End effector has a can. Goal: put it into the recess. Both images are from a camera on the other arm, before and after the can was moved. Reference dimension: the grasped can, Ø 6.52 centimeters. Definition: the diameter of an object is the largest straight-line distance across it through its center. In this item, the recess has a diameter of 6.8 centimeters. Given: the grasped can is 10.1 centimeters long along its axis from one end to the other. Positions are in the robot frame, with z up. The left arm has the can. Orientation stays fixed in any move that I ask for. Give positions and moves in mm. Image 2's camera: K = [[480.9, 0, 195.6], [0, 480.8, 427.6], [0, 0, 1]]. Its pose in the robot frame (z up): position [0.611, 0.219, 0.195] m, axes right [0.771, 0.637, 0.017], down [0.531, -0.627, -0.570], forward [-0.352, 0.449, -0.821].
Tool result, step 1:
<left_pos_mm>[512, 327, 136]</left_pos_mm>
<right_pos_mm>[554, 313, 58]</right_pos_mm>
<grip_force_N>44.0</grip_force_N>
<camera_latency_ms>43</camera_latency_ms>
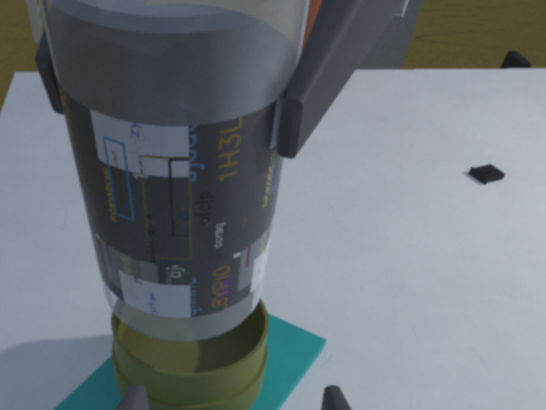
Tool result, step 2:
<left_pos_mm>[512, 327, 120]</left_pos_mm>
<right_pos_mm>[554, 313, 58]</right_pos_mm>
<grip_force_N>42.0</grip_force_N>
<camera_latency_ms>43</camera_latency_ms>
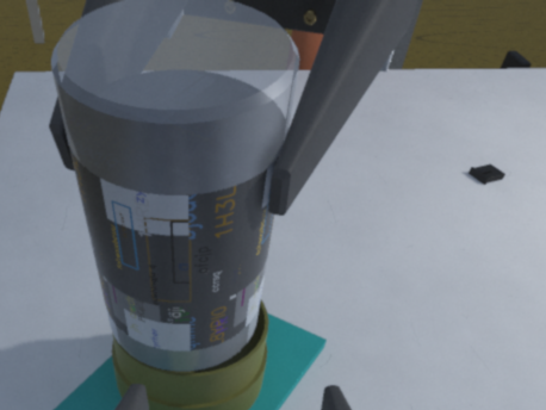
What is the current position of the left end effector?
[512, 327, 120]

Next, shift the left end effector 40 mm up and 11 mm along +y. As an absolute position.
[512, 338, 160]
